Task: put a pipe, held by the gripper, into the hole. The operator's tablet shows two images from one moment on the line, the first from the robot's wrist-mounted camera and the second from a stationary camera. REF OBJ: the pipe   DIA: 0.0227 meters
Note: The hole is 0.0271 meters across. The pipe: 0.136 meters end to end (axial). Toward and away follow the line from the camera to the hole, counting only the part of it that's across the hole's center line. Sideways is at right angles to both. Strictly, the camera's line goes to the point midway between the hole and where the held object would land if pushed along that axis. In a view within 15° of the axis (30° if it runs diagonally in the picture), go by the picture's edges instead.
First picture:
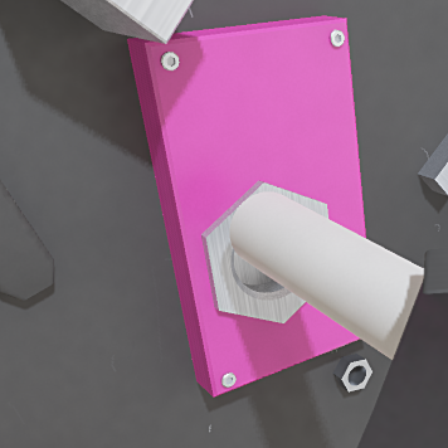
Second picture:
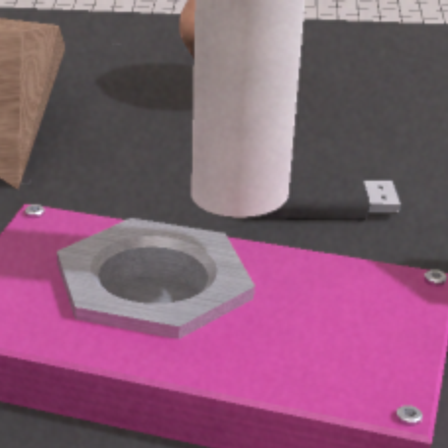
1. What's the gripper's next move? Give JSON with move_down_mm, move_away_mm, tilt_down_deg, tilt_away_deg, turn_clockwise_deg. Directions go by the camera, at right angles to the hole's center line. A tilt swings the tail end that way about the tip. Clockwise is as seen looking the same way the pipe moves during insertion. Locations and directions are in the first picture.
{"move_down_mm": 6.2, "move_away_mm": 19.3, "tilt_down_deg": -2, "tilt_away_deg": -2, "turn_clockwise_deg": 0}
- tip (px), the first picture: (264, 228)
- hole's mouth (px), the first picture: (274, 256)
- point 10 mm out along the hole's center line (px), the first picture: (289, 264)
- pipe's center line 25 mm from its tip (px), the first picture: (308, 254)
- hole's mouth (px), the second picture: (153, 268)
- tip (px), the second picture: (239, 193)
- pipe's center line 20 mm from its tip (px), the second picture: (243, 111)
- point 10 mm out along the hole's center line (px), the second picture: (155, 232)
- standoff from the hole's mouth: 18 mm
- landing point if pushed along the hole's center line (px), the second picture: (232, 258)
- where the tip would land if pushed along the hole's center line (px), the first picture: (237, 214)
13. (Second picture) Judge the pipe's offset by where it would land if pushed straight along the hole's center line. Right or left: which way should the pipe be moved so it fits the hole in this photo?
left
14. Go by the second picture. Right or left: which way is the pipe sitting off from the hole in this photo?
right
